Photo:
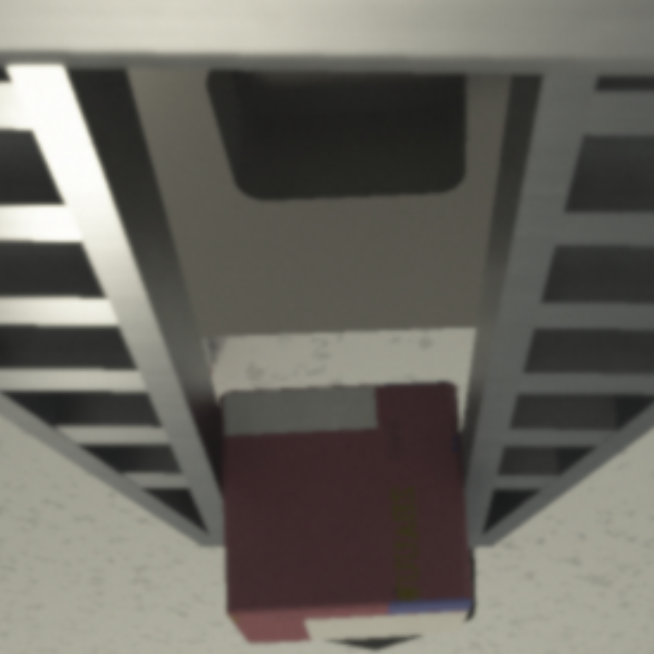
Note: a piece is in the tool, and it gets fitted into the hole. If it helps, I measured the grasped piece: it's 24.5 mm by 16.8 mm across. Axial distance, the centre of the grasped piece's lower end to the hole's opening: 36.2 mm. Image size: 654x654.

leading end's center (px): (341, 418)
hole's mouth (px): (343, 132)
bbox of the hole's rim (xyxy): [198, 47, 468, 202]
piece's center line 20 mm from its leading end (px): (350, 595)
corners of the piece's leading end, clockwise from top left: (216, 389), (458, 378), (447, 442), (240, 452)
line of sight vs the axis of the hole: 47.0°
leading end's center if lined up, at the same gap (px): (341, 412)
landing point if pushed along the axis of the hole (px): (343, 141)
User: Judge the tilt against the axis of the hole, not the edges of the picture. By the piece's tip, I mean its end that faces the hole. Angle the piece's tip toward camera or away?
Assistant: away
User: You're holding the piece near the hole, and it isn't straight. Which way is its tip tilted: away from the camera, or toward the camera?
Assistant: toward
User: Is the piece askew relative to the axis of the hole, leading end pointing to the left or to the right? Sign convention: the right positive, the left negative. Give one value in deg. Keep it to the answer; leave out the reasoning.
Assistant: -3.3
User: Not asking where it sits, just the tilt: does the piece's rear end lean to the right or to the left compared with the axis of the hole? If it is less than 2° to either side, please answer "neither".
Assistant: right
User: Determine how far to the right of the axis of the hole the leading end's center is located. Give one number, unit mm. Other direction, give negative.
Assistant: 0.0
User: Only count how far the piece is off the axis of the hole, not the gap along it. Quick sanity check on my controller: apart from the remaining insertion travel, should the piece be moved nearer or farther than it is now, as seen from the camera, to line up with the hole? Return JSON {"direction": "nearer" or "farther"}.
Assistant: {"direction": "nearer"}
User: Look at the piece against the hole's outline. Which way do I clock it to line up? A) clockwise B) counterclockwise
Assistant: B
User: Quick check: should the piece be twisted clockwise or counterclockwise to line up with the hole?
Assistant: counterclockwise
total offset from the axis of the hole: 1.3 mm
